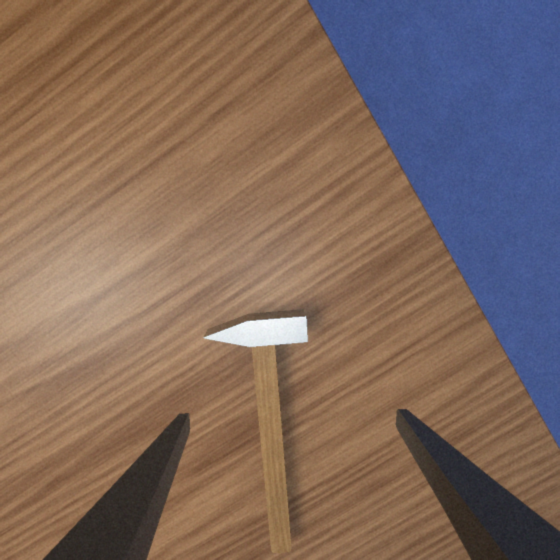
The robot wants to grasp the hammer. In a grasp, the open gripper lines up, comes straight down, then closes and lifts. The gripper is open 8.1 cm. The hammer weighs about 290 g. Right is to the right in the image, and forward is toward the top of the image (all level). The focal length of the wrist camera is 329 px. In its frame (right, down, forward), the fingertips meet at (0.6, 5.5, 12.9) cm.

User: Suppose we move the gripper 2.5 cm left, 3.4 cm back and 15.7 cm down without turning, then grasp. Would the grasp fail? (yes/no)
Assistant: no

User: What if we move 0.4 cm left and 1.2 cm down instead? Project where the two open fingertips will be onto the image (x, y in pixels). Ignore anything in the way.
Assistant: (186, 403) and (375, 400)

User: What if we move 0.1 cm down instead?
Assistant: (190, 420) and (395, 416)

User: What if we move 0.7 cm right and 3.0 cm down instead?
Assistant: (219, 382) and (387, 379)

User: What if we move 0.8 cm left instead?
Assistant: (167, 421) and (375, 417)
